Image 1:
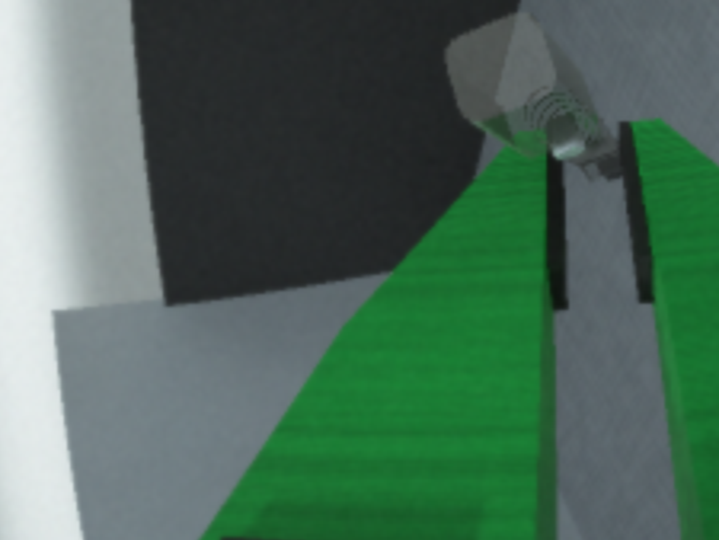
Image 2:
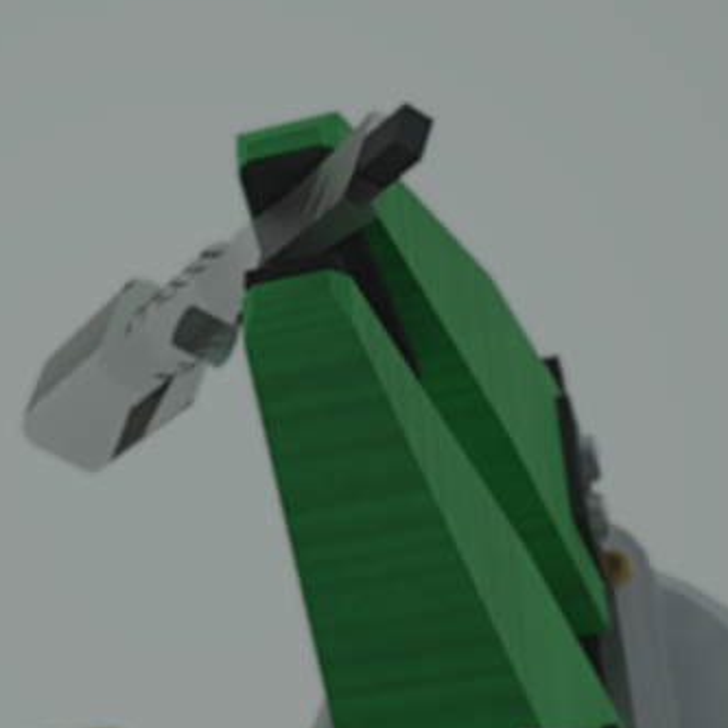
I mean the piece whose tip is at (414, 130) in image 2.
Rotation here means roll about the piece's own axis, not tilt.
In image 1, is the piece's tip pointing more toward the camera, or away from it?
away

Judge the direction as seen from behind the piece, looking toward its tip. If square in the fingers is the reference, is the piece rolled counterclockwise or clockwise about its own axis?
counterclockwise
